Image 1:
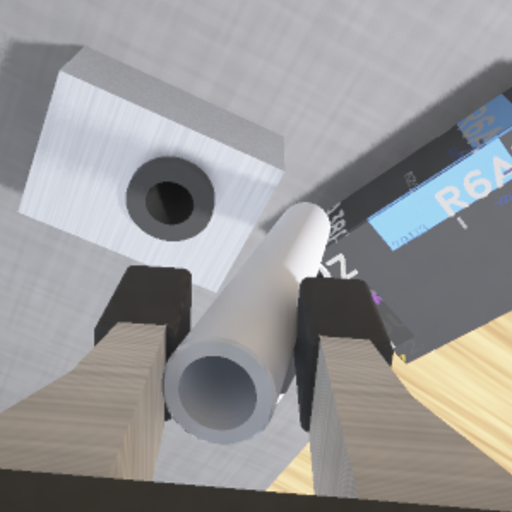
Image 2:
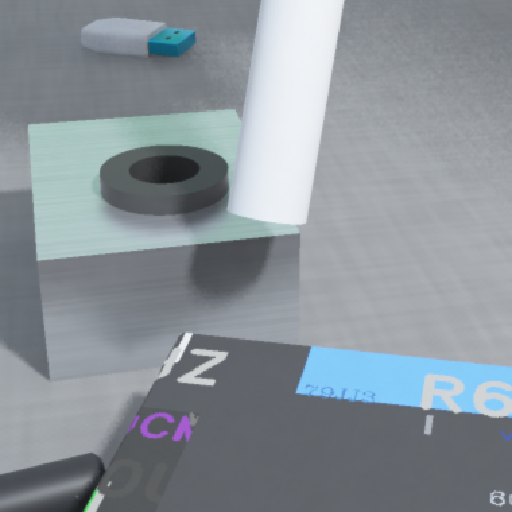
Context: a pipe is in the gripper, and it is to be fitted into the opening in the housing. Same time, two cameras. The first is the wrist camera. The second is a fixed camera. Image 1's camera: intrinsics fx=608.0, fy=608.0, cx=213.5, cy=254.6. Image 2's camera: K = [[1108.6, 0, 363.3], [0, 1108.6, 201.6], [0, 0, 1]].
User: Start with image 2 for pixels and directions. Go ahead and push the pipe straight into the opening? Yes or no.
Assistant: No. Swing the pipe's back end 11 degrees left and 18 degrees closer to the camera, pivoting on its tip. Move the pipe 18.0 mm left and 32.7 mm farther from the camera. Then push it straight in.
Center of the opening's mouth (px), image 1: (169, 203)
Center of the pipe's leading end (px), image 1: (304, 227)
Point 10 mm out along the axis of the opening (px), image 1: (163, 221)
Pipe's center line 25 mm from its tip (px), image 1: (293, 247)
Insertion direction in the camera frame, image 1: [0.09, -0.54, 0.83]
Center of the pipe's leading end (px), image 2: (266, 215)
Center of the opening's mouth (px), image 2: (164, 169)
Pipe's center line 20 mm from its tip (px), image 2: (286, 98)
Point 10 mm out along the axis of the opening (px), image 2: (162, 121)
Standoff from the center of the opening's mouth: 5.4 mm
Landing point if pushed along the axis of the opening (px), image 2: (266, 244)
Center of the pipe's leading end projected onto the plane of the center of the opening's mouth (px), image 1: (304, 217)
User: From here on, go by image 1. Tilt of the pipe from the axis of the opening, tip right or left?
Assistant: Right
